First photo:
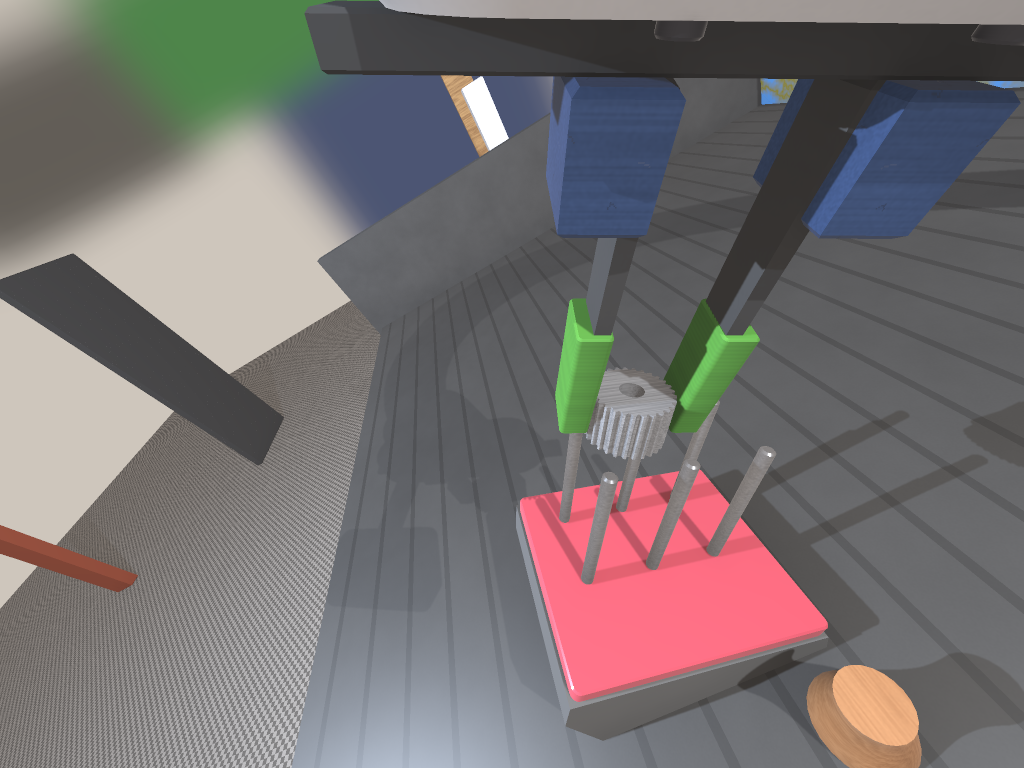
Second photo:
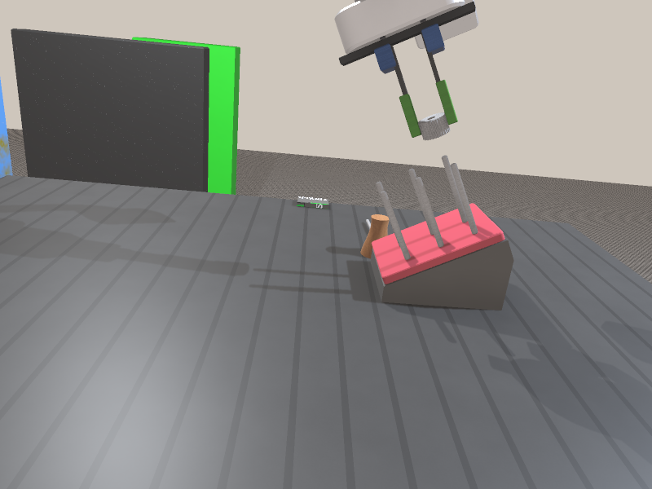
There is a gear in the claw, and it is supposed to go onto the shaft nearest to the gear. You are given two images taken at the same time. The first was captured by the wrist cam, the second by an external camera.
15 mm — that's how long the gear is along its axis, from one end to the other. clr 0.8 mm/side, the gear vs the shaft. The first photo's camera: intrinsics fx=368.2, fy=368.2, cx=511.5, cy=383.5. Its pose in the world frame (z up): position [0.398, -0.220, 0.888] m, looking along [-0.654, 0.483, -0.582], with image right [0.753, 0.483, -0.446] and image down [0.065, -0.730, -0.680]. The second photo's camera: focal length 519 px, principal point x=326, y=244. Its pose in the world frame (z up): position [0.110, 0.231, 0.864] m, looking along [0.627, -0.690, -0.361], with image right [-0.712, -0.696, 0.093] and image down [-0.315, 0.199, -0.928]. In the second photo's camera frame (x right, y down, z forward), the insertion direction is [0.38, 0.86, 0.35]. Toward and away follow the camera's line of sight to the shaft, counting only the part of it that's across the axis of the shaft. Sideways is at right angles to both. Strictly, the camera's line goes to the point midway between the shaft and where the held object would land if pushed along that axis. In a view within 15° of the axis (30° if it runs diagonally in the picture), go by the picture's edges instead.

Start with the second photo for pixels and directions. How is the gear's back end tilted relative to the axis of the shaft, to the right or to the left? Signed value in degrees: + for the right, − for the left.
+0.1
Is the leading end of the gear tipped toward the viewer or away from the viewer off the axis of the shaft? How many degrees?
0.1° toward
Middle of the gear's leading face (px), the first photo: x=622, y=430
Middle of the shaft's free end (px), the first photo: x=610, y=476
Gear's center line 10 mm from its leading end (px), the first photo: x=628, y=404
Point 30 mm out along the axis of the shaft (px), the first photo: x=627, y=404
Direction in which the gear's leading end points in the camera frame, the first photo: [0.00, 0.82, 0.57]
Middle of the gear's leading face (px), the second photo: x=436, y=134
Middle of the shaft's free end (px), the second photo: x=444, y=156
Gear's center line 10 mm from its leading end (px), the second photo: x=433, y=123
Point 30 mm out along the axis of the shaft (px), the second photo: x=433, y=123
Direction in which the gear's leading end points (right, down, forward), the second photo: [0.37, 0.86, 0.35]
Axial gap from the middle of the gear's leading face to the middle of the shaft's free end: 20 mm
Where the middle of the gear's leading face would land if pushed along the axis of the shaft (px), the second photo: x=443, y=156
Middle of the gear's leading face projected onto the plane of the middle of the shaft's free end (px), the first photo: x=611, y=476
